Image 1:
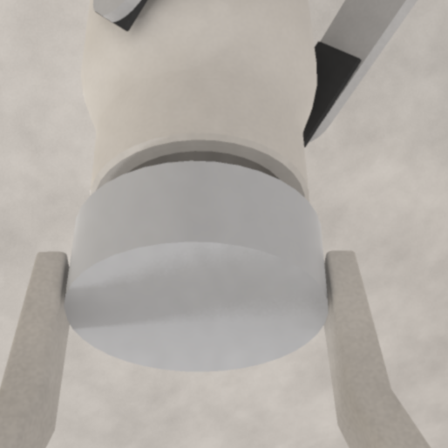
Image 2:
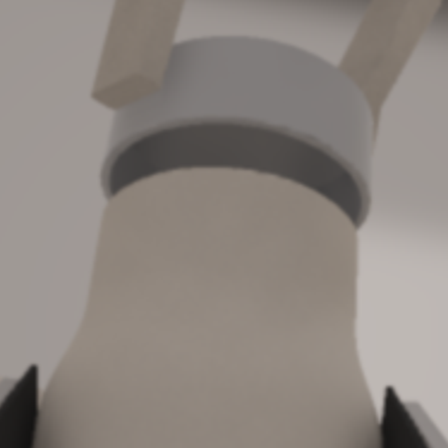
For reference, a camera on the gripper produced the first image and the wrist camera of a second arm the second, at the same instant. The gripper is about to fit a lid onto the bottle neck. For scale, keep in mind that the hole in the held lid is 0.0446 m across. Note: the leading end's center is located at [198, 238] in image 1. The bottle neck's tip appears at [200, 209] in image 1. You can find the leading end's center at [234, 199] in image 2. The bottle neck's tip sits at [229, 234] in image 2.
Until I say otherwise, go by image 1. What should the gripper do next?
It's lined up and straight, so slide it straight on.
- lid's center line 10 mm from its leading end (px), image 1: [197, 282]
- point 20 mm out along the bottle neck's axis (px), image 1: [200, 295]
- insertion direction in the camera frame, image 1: [-0.04, -0.80, 0.59]
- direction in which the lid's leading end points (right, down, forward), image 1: [-0.02, -0.80, 0.60]
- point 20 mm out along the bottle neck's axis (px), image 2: [239, 139]
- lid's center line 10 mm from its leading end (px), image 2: [240, 153]
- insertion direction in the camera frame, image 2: [-0.08, 0.93, -0.36]
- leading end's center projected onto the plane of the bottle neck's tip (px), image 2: [230, 235]
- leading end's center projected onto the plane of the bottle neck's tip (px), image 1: [198, 209]

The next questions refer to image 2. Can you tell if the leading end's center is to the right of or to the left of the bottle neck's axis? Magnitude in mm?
0.2 mm right

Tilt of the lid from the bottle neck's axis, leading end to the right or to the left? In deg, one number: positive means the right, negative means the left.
-1

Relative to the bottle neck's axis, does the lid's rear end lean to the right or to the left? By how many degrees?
1° right
